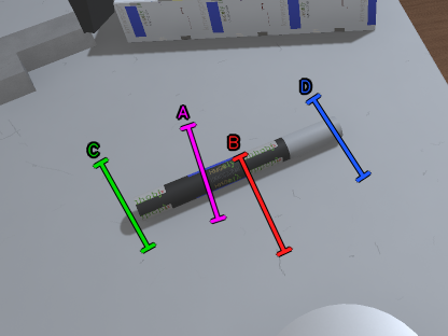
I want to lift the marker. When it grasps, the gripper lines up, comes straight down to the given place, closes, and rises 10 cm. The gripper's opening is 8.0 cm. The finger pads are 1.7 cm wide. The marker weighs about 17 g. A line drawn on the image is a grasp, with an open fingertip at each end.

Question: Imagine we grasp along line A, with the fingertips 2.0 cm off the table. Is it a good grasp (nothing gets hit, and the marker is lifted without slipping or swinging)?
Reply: No
